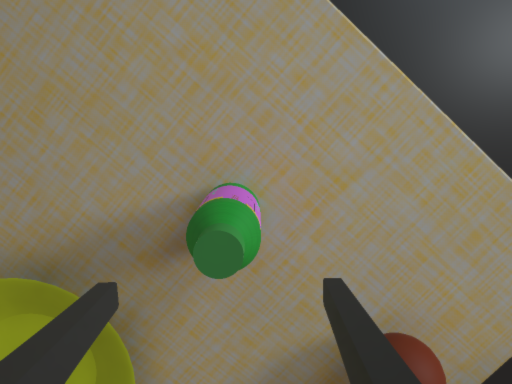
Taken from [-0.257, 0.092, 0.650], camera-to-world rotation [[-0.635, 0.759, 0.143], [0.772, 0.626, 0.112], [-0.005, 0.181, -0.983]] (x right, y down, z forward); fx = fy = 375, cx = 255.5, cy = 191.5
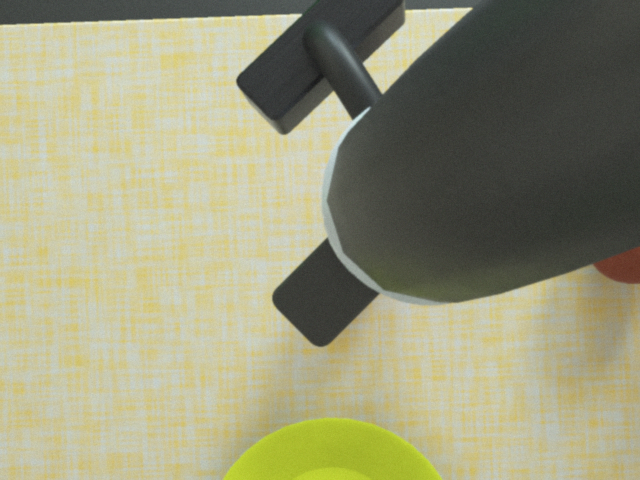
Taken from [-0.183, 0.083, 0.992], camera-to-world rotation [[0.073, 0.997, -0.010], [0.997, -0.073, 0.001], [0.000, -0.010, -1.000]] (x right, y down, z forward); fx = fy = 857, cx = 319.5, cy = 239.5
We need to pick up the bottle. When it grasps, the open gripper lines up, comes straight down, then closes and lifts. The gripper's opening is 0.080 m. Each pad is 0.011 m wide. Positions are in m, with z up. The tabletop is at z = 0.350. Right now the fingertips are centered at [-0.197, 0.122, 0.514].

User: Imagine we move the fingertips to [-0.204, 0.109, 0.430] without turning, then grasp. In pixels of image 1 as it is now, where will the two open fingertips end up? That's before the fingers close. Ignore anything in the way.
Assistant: [157, 211] and [289, 208]

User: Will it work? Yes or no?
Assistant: No

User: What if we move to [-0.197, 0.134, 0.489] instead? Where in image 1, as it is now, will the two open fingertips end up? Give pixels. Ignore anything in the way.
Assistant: [160, 285] and [334, 282]

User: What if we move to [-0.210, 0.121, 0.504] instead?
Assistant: [143, 259] and [338, 256]

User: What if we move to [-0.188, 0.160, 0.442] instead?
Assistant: [206, 289] and [341, 286]

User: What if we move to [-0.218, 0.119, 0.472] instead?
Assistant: [169, 222] and [331, 219]
